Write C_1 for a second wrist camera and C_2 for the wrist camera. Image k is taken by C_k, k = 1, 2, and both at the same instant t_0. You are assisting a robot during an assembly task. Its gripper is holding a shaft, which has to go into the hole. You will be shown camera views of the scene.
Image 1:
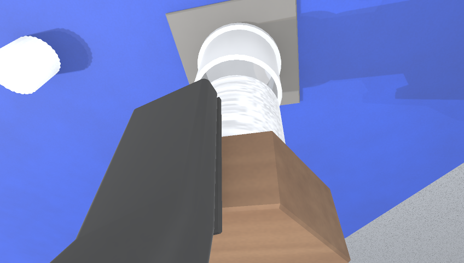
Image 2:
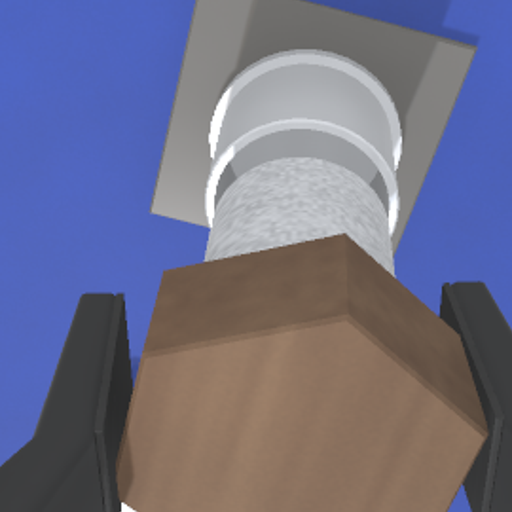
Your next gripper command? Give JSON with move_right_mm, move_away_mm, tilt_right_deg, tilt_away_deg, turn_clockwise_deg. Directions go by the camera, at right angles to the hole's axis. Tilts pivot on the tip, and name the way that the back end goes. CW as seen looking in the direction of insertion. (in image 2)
{"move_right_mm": -0.1, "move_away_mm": 0.4, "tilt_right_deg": -1, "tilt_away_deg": 0, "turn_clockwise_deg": 0}
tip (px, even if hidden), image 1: (237, 110)
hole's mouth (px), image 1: (237, 97)
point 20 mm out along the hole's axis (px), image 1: (235, 129)
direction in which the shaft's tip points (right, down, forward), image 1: [0.05, -0.66, 0.75]
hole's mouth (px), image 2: (301, 208)
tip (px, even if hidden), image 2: (299, 232)
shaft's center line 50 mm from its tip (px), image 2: (291, 435)
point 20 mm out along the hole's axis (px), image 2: (297, 269)
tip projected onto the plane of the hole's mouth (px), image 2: (301, 206)
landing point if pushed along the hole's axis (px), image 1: (238, 97)
